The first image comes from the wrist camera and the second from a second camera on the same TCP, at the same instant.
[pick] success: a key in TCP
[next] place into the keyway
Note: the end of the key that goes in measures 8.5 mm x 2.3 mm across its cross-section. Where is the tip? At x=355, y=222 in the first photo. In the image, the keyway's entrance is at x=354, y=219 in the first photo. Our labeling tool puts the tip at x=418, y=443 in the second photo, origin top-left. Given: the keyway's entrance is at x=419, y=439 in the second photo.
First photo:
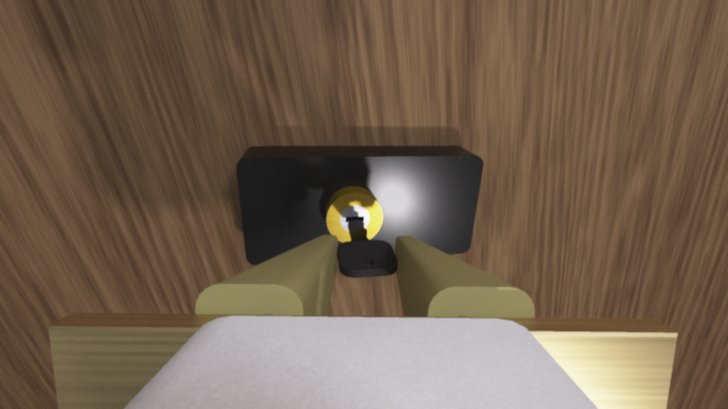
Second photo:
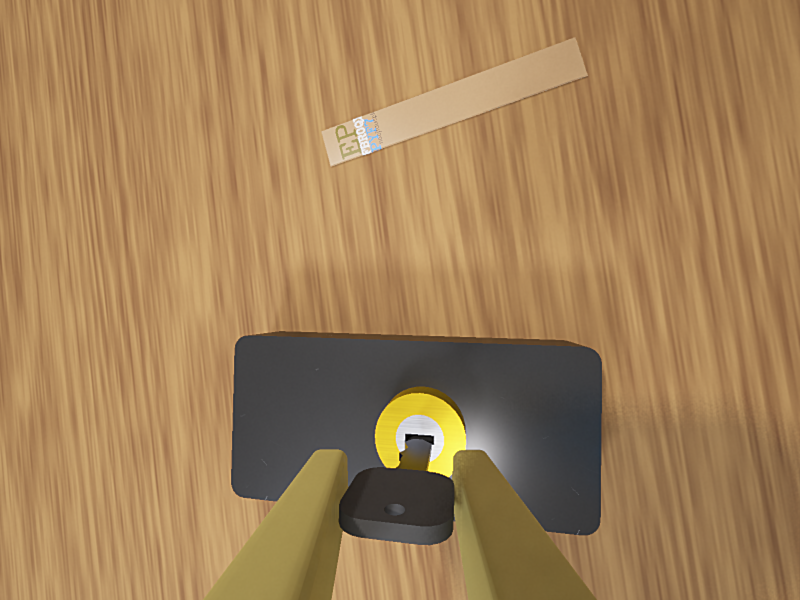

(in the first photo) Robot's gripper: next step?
It's lined up and straight, so guide it straight in.
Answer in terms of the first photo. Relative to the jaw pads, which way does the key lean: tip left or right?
left
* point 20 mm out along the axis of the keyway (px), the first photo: x=360, y=238
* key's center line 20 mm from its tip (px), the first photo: x=361, y=241
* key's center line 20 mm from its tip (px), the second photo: x=408, y=473
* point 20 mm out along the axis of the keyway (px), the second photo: x=410, y=466
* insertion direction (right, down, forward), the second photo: [0.16, 0.02, 0.99]
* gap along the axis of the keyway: 3.4 mm
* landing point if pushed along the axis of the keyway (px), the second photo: x=419, y=439
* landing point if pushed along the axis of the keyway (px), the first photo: x=355, y=219
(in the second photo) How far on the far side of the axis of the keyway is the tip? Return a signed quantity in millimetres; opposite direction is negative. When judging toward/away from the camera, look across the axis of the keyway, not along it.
0.0
